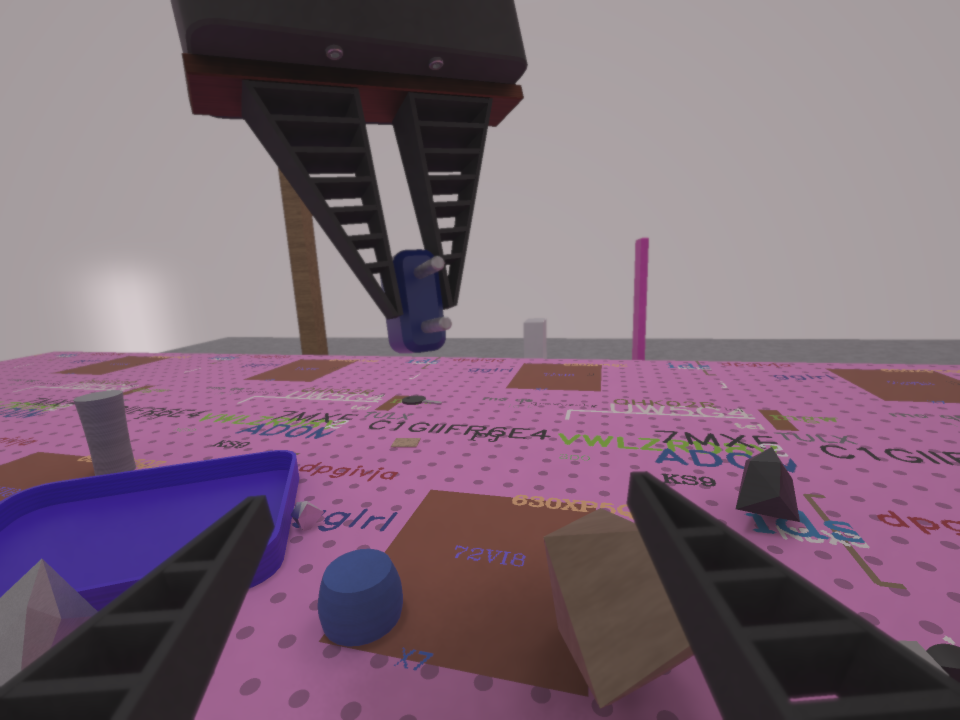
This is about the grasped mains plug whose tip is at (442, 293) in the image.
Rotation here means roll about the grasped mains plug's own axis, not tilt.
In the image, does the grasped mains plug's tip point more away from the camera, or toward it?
toward
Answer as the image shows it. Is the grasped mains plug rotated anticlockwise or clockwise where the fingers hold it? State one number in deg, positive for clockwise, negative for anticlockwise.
4
